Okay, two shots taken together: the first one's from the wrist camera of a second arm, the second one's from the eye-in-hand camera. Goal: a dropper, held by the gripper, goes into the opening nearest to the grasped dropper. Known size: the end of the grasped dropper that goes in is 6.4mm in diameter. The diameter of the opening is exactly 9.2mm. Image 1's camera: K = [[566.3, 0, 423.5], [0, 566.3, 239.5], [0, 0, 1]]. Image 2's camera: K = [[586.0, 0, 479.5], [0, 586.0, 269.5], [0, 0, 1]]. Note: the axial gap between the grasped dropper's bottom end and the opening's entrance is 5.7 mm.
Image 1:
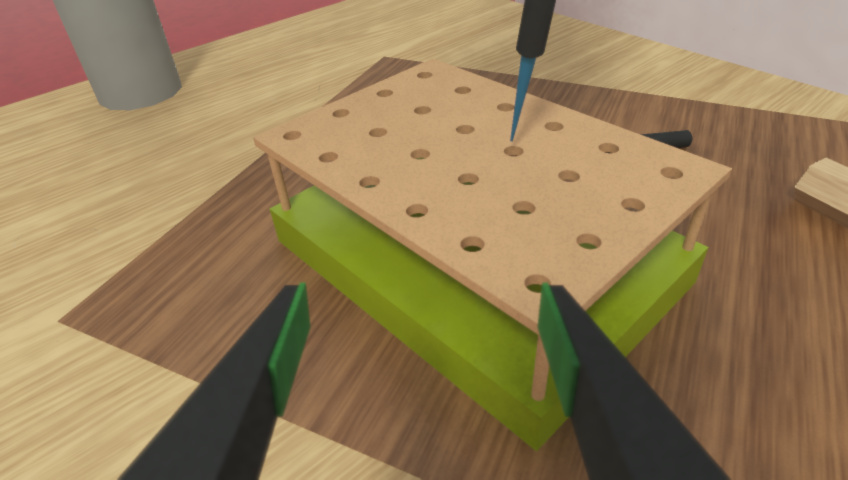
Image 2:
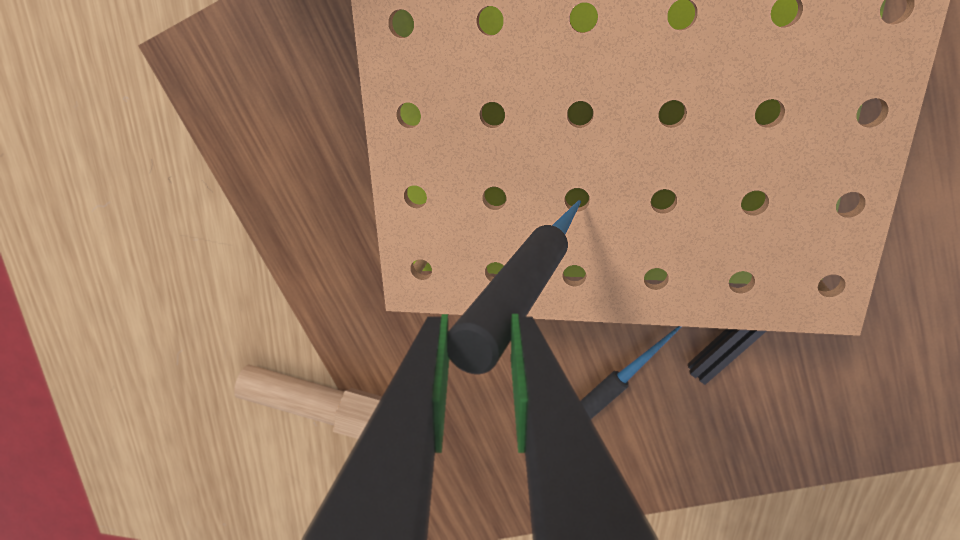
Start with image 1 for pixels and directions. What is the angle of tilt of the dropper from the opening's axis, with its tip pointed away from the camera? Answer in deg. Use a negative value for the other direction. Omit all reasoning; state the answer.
8
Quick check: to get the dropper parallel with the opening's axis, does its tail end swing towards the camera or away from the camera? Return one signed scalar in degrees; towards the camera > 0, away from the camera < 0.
-8
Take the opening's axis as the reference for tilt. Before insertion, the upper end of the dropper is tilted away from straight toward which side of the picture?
Right
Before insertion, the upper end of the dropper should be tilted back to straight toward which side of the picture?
Left
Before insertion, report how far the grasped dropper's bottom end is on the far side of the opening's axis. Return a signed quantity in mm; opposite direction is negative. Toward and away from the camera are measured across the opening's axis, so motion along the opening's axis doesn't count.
-0.3
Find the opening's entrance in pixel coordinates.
[513, 151]
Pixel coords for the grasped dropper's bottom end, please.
[511, 140]
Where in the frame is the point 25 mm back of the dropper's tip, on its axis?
[520, 94]
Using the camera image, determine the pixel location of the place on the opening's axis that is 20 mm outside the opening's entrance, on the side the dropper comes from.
[515, 112]
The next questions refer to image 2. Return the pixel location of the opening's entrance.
[577, 199]
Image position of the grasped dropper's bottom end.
[579, 201]
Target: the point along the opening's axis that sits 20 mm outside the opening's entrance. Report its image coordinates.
[576, 217]
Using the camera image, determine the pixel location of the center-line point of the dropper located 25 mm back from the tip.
[564, 222]
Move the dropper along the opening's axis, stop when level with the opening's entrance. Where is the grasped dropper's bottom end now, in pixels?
[579, 197]
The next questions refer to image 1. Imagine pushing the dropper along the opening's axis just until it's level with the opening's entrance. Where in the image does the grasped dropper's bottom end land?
[510, 151]
